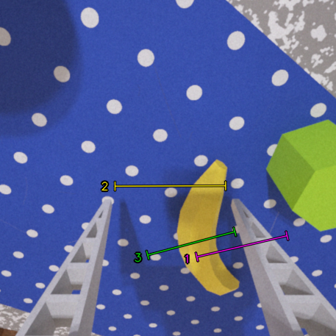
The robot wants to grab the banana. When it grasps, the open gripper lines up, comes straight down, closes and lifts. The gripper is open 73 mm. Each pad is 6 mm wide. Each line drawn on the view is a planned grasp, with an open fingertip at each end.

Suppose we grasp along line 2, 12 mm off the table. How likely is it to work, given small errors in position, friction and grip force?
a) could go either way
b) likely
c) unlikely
c
